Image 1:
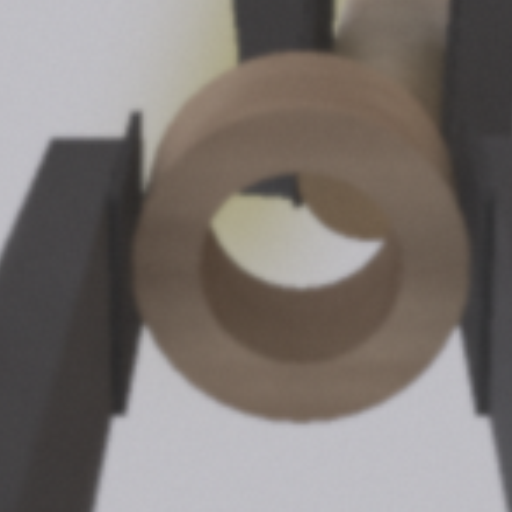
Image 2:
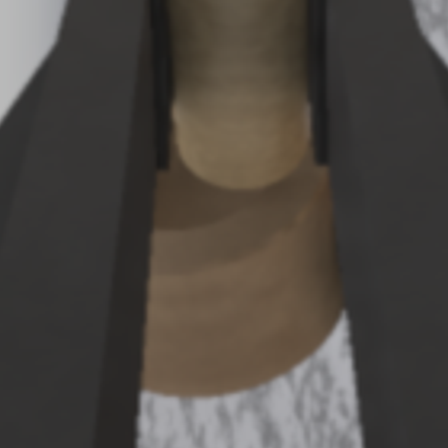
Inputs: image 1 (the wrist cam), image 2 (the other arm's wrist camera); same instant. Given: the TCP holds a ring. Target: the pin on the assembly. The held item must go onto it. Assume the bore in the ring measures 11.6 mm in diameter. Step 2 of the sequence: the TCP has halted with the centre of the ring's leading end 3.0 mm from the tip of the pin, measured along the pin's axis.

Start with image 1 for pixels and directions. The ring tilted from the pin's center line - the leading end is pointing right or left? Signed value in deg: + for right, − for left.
-5

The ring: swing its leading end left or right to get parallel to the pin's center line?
Right

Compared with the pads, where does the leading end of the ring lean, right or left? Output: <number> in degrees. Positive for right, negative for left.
0

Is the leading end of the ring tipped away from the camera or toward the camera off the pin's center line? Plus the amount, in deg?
Away, 11°
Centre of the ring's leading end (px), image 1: x=301, y=199
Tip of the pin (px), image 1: x=366, y=182
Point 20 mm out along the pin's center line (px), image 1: x=328, y=363
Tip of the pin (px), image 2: x=243, y=137
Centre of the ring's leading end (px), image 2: x=188, y=170
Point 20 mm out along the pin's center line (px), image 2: x=249, y=319
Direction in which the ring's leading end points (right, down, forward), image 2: [-0.15, -0.86, -0.49]
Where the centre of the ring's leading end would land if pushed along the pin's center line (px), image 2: x=186, y=141
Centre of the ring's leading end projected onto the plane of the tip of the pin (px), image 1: x=307, y=176
